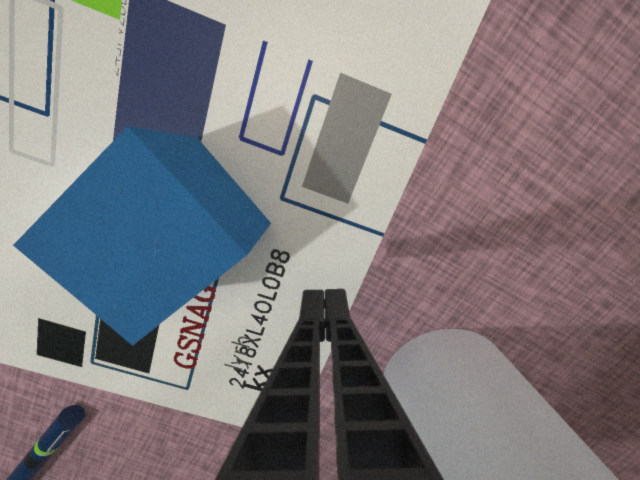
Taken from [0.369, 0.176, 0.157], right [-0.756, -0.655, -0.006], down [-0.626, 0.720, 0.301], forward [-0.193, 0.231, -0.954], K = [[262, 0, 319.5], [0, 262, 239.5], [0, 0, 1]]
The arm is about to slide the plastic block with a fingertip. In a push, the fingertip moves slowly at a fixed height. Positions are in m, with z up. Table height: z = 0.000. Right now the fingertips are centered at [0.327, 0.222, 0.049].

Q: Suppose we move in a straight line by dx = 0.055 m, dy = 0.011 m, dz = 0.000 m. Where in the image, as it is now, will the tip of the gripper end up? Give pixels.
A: [212, 241]

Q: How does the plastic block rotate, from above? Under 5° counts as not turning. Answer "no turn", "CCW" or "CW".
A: CCW

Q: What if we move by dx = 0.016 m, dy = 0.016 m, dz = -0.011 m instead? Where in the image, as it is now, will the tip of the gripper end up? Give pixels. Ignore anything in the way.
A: [280, 290]

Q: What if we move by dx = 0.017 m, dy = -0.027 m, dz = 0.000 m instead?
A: [335, 232]
